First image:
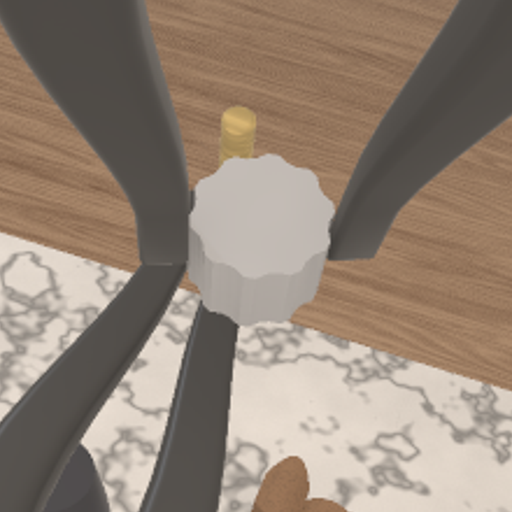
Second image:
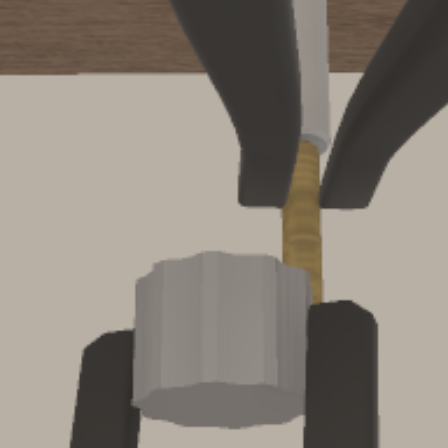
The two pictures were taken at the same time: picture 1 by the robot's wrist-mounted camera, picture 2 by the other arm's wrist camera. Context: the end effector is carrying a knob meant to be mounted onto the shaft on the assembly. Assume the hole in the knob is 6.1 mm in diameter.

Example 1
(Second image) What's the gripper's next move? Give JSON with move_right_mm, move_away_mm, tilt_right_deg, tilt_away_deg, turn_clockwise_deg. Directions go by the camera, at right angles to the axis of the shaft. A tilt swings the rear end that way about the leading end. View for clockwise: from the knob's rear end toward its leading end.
{"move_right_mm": 10.1, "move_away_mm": 27.5, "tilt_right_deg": 0, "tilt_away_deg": 0, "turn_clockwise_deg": 0}
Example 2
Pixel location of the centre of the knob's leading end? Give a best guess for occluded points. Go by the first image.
(254, 267)
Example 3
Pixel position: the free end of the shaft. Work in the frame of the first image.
(239, 117)
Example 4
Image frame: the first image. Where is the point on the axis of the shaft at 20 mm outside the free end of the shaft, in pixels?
(247, 26)
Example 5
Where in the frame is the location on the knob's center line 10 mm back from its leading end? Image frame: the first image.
(259, 231)
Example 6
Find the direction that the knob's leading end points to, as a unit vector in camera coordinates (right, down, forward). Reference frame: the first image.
[-0.03, 0.35, 0.94]
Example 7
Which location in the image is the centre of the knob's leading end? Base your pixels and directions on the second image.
(224, 287)
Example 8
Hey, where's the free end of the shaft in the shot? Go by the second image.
(304, 351)
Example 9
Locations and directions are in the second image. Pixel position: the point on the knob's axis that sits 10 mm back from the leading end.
(224, 370)
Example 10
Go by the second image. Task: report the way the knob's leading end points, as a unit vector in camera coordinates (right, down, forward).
[0.00, -0.96, 0.27]
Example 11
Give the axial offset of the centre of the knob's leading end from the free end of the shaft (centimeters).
0.11 cm
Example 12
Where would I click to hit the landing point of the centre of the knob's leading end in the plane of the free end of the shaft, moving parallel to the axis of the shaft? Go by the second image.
(224, 278)
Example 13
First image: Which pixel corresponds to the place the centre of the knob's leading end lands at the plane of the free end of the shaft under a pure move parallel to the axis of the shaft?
(254, 271)
